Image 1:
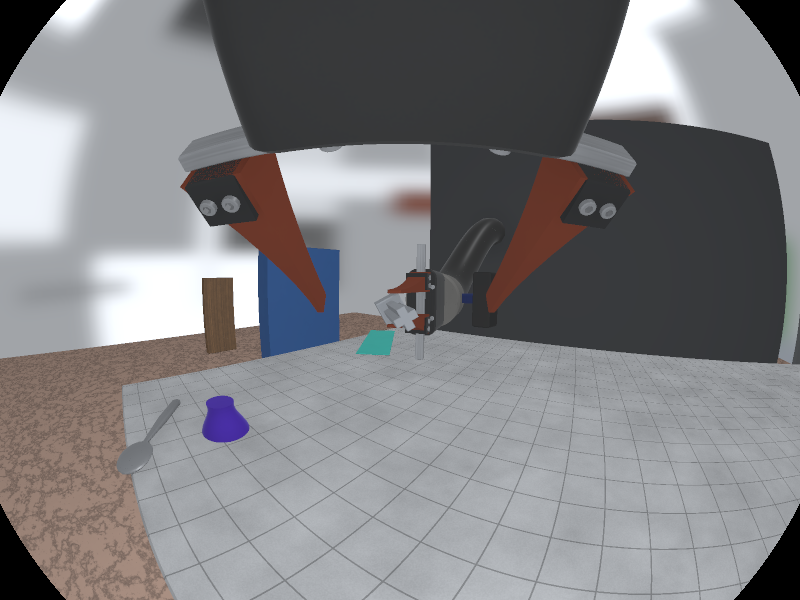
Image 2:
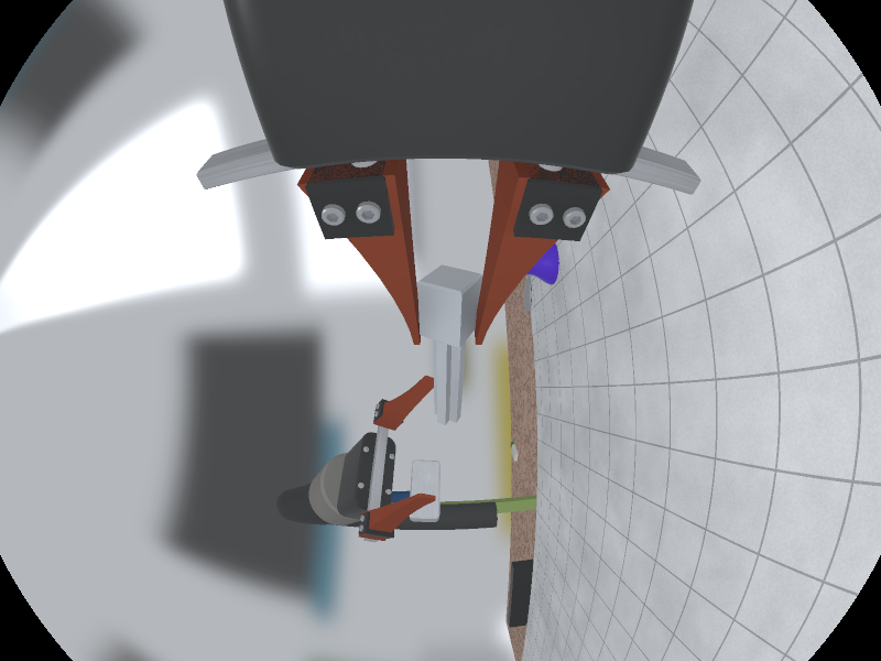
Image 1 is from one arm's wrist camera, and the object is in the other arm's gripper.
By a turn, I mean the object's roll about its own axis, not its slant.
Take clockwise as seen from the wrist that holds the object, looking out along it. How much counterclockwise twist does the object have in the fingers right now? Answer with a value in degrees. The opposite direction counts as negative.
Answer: -29

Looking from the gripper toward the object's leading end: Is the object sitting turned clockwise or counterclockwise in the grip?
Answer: clockwise
